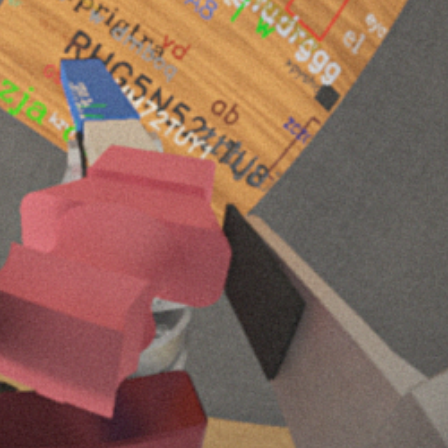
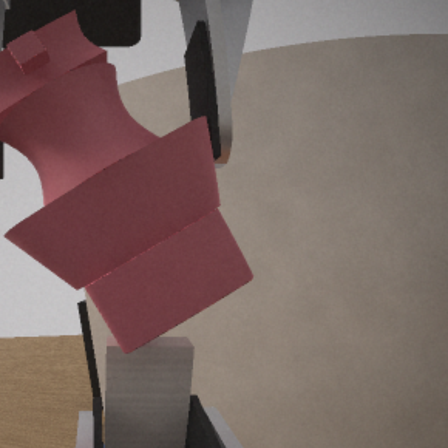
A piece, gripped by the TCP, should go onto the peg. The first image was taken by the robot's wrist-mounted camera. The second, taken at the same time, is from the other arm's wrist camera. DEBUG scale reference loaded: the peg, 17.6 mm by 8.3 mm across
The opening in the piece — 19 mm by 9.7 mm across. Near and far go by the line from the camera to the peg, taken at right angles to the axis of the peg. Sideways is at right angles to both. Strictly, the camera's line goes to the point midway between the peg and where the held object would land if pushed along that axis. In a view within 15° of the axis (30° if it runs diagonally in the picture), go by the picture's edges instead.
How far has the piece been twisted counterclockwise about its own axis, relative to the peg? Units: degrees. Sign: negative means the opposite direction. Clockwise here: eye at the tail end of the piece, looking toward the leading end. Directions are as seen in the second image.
+1
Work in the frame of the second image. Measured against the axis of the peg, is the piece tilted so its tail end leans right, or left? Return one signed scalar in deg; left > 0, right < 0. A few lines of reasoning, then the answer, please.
Leading end at (182, 308)
50 mm back along its center line: (54, 99)
If it were straight, that would be at (179, 69)
The difference has a component of 124.5 px left
At about 4.85 px/mm, that's 124.5 / 4.85 = 25.7 mm
Its tail end leans asin(25.7 / 50) = 31° that way, so its leading end points right
Answer: +31
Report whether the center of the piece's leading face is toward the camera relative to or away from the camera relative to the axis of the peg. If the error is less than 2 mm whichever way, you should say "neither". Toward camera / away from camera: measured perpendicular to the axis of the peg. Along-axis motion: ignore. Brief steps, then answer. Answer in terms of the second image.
The second image: leading end at (182, 308), peg at (149, 341)
The first image: leading end at (158, 185), peg at (128, 170)
Let g be the gap along the axis, d the offset away from the second image's camera, and s the offset to the right in the second image
s ≈ 6.6 mm
In the second image it looks 6.9 mm out along the axis: 0.97 g + 0.26 d - 0.01 s = 6.9
In the first image it looks 6.9 mm out along the axis: 0.5 g - 0.73 d + 0.48 s = 6.9
Solving: g = 7.2 mm, d = -0.2 mm
Answer: neither
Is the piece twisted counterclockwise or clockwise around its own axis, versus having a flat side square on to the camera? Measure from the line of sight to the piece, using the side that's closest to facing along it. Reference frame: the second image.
Counterclockwise
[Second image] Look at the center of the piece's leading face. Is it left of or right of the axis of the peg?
Right
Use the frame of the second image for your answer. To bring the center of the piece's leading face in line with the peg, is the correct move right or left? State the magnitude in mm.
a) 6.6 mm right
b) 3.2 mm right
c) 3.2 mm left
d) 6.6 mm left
d
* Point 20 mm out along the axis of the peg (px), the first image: (146, 209)
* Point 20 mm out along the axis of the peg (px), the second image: (151, 244)
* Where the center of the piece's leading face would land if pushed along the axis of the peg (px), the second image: (180, 343)
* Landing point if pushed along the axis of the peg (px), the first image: (151, 172)
